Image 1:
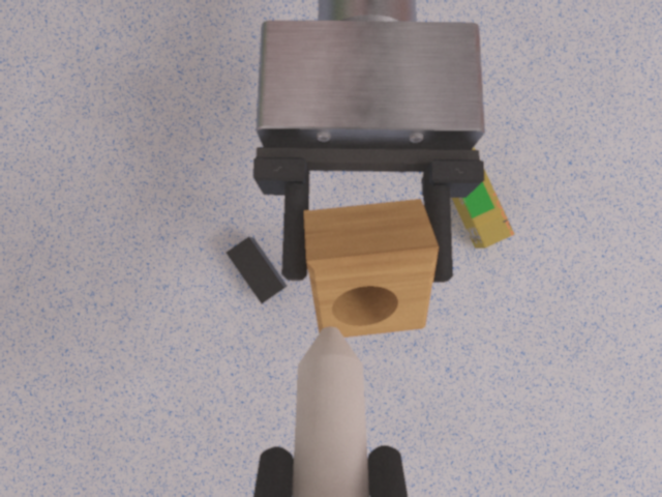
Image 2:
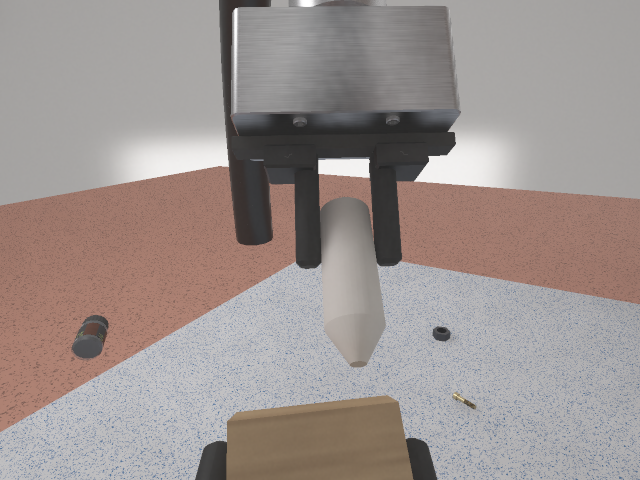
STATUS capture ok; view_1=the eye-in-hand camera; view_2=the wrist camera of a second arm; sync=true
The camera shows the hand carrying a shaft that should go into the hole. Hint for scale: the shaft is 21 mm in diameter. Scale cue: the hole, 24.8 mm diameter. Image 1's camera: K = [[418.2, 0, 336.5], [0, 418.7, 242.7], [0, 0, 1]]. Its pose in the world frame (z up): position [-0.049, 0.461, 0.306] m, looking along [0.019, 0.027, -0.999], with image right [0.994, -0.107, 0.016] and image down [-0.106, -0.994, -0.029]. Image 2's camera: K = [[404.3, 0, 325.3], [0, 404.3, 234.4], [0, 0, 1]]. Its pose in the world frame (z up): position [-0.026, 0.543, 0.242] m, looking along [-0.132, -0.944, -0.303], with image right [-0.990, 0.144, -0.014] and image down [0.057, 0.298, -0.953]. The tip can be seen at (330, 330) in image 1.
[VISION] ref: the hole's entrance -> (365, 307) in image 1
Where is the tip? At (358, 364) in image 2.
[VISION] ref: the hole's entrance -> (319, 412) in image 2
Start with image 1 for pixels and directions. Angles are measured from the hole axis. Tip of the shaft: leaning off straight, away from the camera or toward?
Toward

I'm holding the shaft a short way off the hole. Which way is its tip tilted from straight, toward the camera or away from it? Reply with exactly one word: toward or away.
toward

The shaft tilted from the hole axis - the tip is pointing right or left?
right

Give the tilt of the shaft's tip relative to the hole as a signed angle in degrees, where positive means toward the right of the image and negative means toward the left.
+5°

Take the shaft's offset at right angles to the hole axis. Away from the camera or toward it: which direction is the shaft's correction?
Away from the camera.
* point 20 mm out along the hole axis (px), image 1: (373, 355)
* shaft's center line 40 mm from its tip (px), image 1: (330, 461)
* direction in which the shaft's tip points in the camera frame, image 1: [-0.01, -0.81, 0.58]
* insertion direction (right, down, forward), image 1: [-0.09, -0.71, 0.70]
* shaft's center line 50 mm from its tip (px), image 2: (346, 240)
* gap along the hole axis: 12 mm
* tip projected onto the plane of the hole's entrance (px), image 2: (364, 405)
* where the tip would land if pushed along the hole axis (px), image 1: (327, 301)

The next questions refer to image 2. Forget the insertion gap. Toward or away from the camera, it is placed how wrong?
Too much toward the camera

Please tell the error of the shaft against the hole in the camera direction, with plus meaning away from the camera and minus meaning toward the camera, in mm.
-4 mm
